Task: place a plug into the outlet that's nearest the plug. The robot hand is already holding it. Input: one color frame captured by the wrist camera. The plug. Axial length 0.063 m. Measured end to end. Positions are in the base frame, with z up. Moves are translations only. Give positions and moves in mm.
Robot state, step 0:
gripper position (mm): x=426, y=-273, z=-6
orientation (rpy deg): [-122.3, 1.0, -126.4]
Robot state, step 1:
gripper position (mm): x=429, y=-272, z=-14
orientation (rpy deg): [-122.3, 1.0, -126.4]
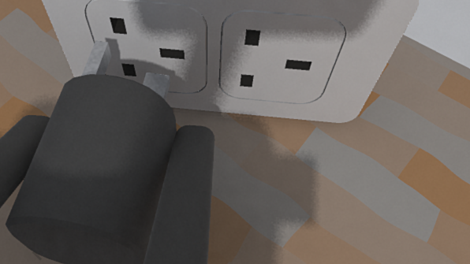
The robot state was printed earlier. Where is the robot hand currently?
x=429, y=-272, z=-14
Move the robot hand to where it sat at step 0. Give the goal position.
x=426, y=-273, z=-6
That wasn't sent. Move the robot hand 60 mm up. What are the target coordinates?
x=429, y=-272, z=46
